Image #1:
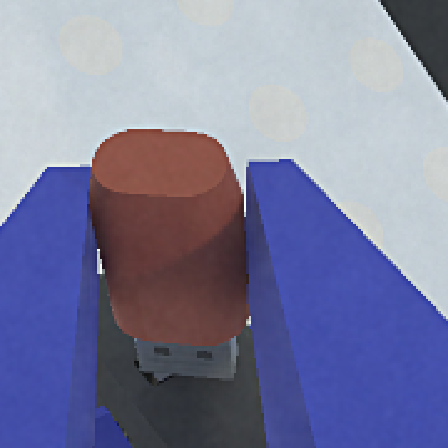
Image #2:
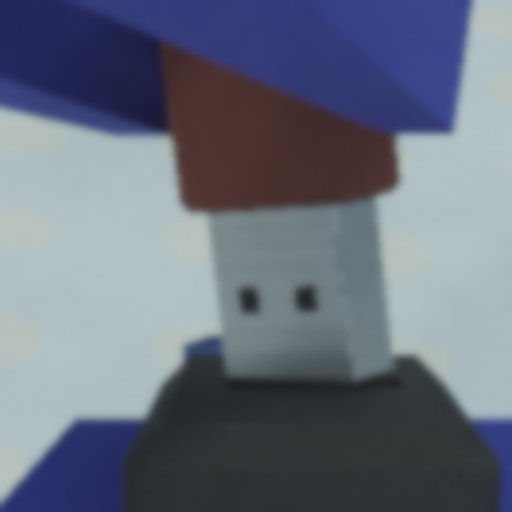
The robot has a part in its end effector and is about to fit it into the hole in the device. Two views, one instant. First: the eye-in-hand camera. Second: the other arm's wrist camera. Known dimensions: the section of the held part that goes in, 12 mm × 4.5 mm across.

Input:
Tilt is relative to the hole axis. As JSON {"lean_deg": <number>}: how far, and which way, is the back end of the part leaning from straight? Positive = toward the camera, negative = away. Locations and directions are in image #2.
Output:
{"lean_deg": 2}

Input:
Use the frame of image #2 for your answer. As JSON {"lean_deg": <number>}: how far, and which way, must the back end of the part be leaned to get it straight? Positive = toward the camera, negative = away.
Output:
{"lean_deg": -2}

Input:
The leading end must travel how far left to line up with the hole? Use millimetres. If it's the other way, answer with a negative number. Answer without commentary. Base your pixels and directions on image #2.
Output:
-0.3

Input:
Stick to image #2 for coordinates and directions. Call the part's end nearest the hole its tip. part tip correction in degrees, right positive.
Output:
-7

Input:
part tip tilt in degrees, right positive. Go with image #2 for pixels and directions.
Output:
7

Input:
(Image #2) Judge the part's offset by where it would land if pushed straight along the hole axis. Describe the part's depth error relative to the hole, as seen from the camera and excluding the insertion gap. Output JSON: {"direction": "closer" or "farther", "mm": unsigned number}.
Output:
{"direction": "closer", "mm": 2.1}

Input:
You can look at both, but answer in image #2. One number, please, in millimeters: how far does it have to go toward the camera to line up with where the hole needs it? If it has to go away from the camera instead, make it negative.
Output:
-2.1 mm

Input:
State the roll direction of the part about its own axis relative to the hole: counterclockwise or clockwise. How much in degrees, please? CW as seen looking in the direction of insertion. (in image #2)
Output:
43° clockwise

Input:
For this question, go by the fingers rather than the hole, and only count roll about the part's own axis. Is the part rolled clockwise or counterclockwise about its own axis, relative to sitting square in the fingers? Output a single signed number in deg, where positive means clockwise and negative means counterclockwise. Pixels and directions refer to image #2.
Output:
11
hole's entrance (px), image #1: (182, 352)
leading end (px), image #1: (189, 361)
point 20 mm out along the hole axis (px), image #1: (182, 249)
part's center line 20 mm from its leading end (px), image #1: (175, 270)
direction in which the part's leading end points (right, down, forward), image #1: [0.10, 0.61, 0.78]
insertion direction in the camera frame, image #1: [0.02, 0.68, 0.73]
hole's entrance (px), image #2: (313, 382)
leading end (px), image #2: (308, 375)
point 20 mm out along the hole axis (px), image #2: (314, 91)
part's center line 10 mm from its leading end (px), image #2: (292, 231)
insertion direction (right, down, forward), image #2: [0.00, 0.98, 0.21]
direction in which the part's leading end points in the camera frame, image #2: [0.12, 0.97, 0.23]
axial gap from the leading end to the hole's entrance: 0.7 mm
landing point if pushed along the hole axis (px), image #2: (308, 386)
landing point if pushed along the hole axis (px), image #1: (189, 364)

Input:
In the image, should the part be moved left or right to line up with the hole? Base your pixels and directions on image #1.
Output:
Left

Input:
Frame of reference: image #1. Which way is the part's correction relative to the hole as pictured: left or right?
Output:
Left

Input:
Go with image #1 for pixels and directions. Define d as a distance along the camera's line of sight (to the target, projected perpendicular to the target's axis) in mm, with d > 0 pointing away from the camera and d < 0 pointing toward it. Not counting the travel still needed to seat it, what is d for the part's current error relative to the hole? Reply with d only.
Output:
-1.9
